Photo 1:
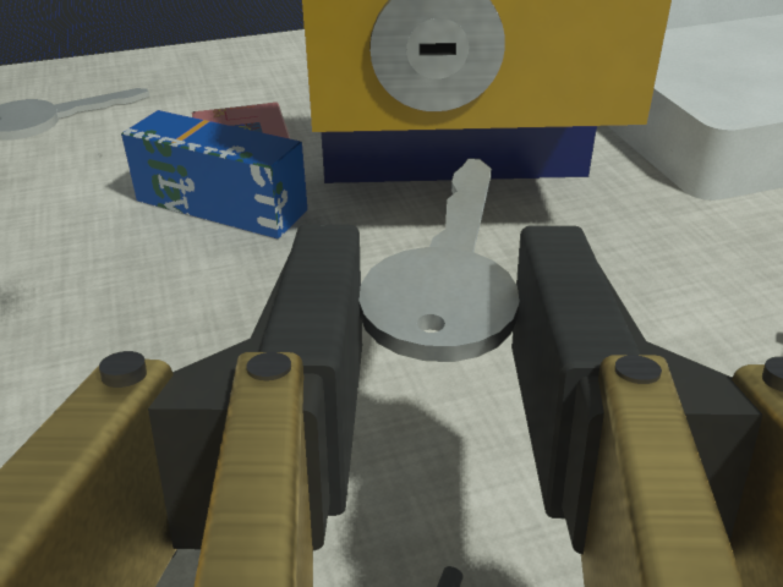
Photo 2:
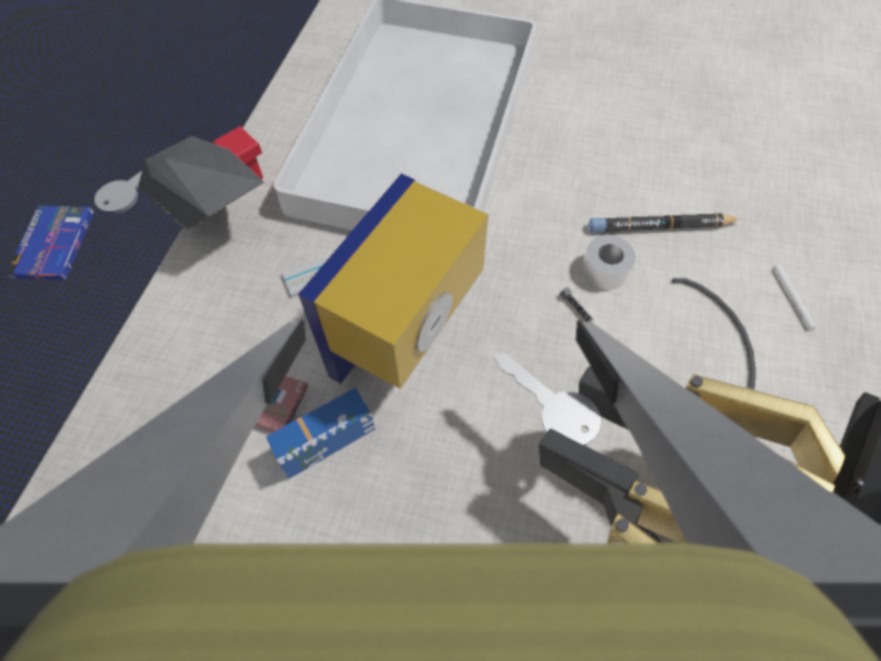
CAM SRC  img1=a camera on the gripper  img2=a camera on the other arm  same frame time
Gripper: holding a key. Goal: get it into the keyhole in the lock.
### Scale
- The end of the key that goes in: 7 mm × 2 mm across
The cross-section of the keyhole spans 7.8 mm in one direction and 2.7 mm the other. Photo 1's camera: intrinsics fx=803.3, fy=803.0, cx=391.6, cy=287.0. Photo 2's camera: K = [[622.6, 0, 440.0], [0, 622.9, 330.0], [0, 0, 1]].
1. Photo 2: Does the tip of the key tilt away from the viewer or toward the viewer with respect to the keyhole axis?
Away

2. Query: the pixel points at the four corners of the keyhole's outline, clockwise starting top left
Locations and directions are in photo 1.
(419, 43), (456, 42), (456, 55), (419, 55)

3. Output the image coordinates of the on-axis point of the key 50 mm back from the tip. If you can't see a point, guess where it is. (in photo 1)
(430, 333)

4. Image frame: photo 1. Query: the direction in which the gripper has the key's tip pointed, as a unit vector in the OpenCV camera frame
[0.20, -0.60, 0.77]

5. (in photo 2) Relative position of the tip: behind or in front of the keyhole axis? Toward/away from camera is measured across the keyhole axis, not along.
Behind

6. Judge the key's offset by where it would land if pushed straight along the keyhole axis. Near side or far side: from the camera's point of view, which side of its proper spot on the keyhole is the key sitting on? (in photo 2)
Far side

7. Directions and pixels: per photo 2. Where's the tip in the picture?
(495, 355)

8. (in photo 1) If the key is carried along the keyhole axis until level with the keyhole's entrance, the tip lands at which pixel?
(459, 102)

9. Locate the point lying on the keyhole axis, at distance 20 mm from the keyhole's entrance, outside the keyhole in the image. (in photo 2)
(476, 343)

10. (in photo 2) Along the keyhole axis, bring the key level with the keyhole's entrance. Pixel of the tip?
(441, 328)

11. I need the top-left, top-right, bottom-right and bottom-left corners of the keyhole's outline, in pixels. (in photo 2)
(440, 314), (440, 317), (431, 331), (430, 328)

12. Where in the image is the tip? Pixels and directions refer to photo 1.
(473, 163)

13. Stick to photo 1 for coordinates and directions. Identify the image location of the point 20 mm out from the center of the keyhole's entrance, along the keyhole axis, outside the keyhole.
(446, 89)

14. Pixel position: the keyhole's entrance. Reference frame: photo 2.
(435, 322)

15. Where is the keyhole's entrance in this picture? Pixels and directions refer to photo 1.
(437, 49)

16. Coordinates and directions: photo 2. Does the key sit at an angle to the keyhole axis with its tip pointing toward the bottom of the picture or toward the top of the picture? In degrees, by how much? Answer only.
Up, 12°

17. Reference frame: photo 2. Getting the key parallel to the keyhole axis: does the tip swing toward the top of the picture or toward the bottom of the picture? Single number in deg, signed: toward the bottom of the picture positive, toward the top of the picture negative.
+12

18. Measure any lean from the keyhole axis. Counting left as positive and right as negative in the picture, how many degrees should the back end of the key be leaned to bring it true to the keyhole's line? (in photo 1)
-13°

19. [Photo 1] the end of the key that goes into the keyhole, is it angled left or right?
right

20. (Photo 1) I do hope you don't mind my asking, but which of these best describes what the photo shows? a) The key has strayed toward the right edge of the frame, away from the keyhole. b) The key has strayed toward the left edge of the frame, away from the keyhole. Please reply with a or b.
a

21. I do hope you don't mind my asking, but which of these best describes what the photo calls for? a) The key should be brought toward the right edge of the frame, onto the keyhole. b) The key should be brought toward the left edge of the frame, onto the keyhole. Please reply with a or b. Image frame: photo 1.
b
